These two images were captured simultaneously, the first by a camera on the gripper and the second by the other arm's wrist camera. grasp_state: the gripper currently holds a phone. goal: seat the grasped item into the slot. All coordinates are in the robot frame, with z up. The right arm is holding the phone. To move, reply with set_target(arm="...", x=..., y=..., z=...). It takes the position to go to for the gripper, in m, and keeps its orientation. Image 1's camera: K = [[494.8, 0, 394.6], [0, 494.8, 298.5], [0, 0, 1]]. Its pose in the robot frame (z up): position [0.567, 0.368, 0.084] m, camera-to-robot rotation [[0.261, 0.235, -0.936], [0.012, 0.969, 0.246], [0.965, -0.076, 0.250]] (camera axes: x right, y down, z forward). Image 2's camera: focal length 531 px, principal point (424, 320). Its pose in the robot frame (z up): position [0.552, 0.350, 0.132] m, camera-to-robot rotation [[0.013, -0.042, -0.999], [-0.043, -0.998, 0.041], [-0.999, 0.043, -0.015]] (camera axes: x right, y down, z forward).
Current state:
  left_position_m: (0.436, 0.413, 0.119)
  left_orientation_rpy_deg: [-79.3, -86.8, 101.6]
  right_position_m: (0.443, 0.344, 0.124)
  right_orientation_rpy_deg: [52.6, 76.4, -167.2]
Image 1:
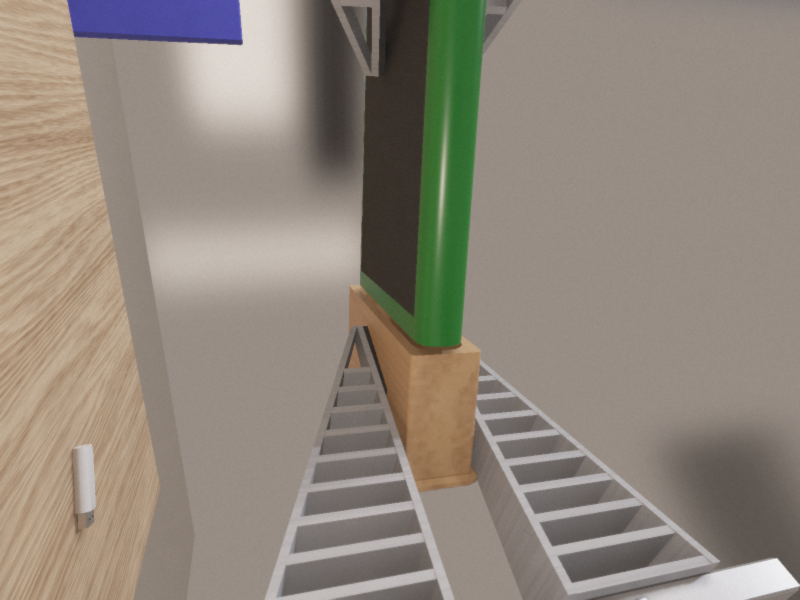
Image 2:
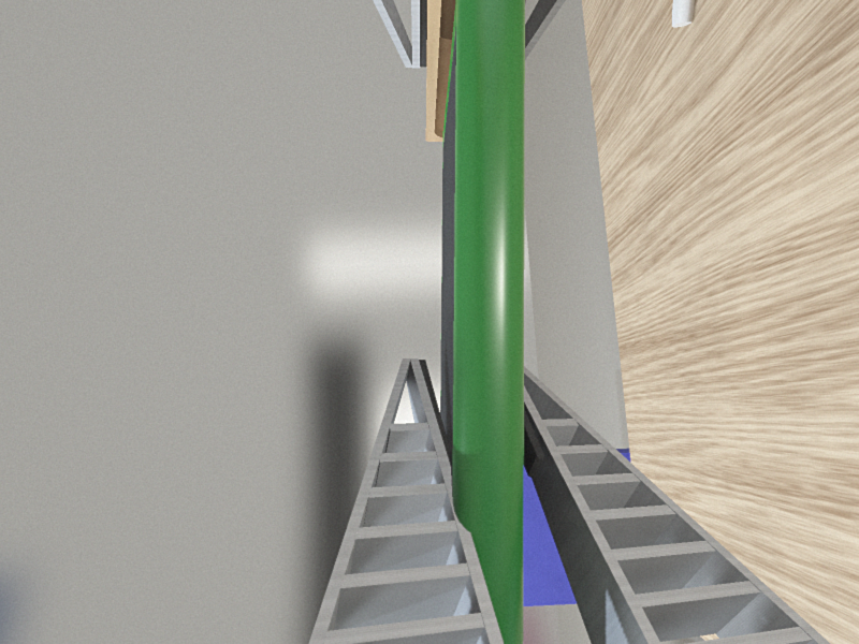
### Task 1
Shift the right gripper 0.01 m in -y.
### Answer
set_target(arm="right", x=0.443, y=0.334, z=0.124)
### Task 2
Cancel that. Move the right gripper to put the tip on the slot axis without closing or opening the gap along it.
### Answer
set_target(arm="right", x=0.438, y=0.344, z=0.125)
